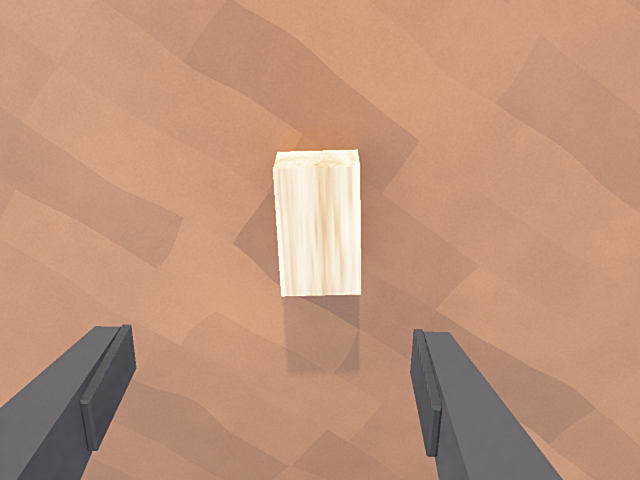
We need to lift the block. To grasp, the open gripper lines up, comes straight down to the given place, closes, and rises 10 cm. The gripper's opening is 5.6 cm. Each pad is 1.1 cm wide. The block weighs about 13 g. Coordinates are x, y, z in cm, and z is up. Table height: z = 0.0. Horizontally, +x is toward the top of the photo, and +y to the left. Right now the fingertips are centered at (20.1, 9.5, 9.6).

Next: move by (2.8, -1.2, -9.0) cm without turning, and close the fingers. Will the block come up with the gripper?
No.

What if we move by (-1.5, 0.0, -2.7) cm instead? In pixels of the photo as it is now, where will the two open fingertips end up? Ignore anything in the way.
(170, 338) and (395, 342)
